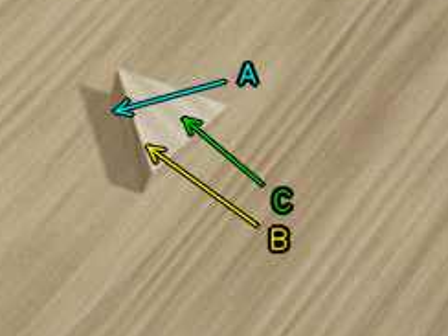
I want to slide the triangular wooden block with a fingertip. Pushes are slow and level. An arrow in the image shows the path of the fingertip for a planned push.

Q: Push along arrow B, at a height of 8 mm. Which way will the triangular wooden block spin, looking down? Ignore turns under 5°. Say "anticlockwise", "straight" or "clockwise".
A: clockwise
